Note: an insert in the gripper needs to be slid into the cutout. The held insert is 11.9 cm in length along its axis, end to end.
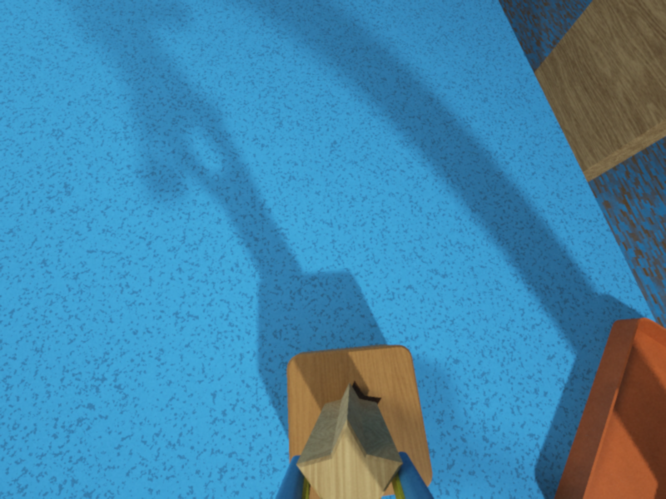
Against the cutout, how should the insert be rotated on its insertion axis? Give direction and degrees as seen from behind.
Anticlockwise 3°
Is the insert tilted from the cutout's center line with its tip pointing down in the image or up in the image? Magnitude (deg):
down, 1°
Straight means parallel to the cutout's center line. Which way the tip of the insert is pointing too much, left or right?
It points too much to the right.
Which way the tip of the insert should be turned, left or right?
It should be turned to the left.
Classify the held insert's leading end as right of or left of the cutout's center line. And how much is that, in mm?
left, 5.8 mm
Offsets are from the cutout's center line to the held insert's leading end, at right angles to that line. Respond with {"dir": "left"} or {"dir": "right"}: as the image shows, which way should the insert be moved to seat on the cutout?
{"dir": "right"}
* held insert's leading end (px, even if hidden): (351, 412)
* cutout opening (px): (357, 410)
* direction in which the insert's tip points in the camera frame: [0.07, 0.35, 0.94]
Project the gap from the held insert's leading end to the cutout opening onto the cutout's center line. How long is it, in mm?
Hard to tell from nearly end-on: probably 0 to 18 mm. A look from the side would settle it.
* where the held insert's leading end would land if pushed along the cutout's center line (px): (350, 411)
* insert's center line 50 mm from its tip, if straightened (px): (361, 432)
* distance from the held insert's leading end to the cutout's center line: 5.9 mm
